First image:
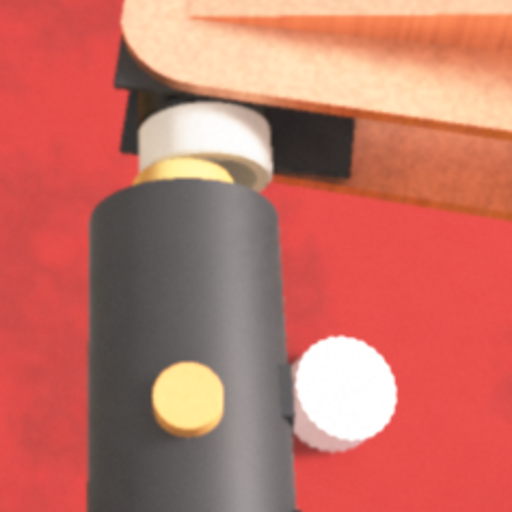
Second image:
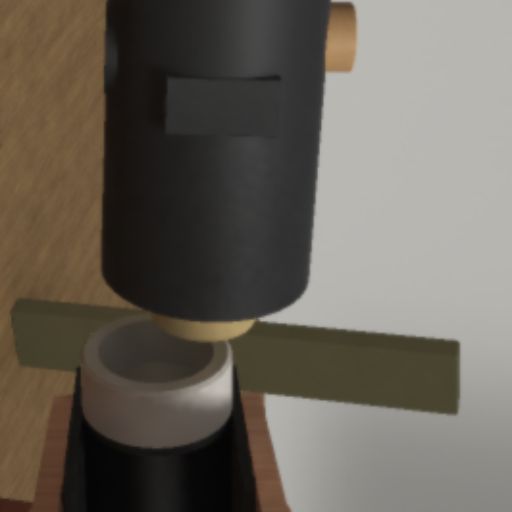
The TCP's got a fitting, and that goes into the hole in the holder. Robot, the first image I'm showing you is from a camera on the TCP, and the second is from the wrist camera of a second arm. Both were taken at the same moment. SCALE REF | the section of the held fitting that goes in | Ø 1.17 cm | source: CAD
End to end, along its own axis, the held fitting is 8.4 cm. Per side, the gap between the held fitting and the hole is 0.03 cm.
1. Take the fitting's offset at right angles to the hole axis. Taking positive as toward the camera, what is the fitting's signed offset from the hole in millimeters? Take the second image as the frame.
-3.0 mm

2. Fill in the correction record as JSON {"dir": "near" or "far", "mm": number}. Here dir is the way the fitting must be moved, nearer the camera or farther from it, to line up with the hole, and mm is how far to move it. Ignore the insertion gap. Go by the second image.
{"dir": "near", "mm": 3.0}

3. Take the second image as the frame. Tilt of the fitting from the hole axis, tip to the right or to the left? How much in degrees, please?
Left, 3 deg
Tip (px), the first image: (182, 182)
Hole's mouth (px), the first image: (206, 180)
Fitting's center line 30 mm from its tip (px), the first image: (189, 426)
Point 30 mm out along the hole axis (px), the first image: (217, 421)
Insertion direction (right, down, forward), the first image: [-0.01, -0.89, 0.46]
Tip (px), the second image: (202, 314)
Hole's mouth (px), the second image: (155, 350)
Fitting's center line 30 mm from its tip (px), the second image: (216, 49)
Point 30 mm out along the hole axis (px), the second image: (150, 85)
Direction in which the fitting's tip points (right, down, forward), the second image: [-0.03, 0.95, 0.32]
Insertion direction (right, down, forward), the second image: [0.03, 0.95, 0.32]
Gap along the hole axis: 2.5 mm
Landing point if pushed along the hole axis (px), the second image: (202, 334)
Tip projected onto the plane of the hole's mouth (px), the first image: (181, 163)

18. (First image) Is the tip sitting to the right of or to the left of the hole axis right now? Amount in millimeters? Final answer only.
Left, 2.8 mm

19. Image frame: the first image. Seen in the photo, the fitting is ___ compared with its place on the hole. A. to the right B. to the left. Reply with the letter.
B
